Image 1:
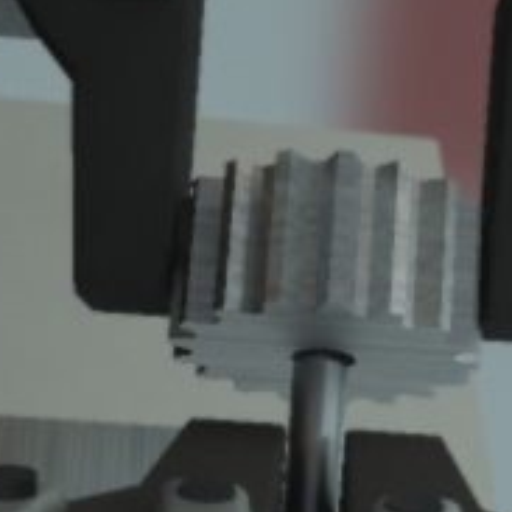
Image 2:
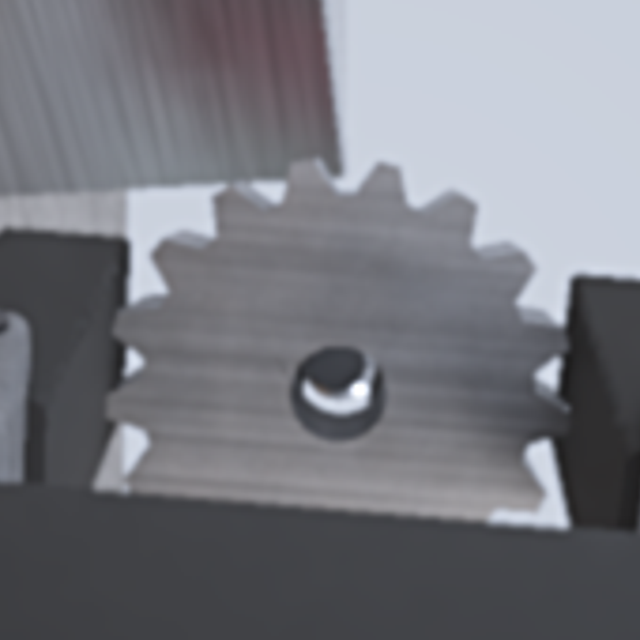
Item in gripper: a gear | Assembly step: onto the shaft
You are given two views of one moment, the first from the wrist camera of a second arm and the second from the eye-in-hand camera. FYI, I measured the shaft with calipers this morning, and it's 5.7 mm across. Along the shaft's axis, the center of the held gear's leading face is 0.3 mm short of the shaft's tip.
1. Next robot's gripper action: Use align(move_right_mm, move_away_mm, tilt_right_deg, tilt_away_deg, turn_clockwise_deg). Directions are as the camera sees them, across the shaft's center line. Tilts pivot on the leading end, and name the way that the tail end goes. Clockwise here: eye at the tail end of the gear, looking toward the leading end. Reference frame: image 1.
align(-0.3, 0.3, 0, 0, 0)
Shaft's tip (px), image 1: [320, 362]
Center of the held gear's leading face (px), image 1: [323, 359]
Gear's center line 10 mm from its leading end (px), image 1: [329, 269]
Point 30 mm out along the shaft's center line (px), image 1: [339, 100]
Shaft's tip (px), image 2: [338, 364]
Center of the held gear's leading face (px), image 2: [341, 368]
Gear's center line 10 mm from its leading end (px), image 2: [339, 384]
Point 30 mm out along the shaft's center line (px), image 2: [332, 415]
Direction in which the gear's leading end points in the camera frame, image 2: [0.01, -0.14, 0.99]
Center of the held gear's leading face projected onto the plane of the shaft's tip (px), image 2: [341, 368]
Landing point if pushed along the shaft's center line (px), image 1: [323, 361]
